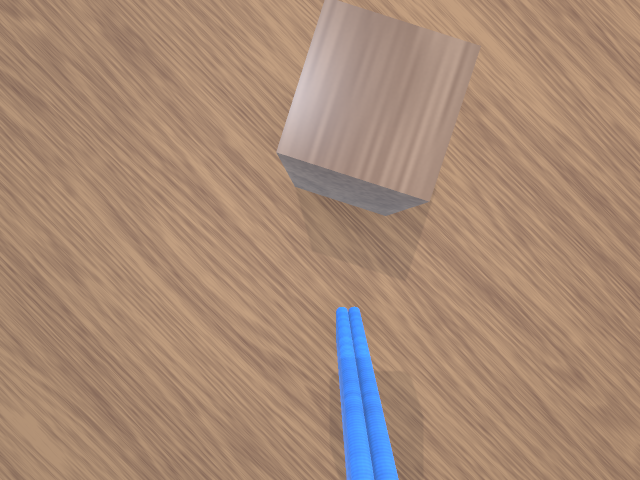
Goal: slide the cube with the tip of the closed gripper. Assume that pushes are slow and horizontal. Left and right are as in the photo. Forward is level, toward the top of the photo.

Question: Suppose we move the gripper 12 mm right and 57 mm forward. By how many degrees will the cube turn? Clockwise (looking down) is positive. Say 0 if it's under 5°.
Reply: -21
